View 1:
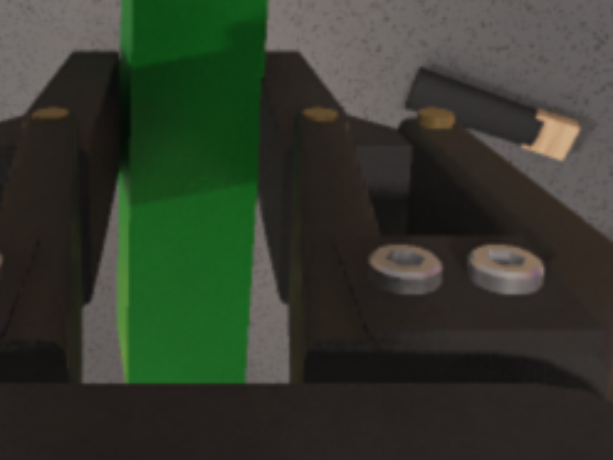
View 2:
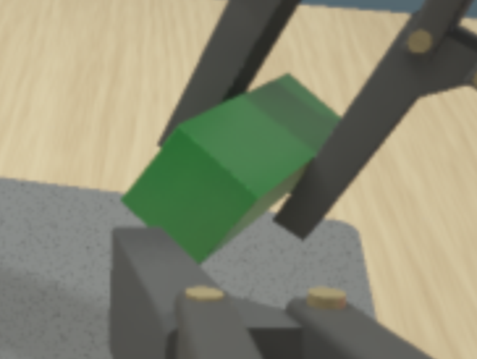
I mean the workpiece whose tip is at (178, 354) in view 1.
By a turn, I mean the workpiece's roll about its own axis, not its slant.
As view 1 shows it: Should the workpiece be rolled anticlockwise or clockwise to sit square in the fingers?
clockwise
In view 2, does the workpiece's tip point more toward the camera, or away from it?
toward
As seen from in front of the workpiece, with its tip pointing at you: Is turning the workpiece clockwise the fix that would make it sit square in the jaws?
no
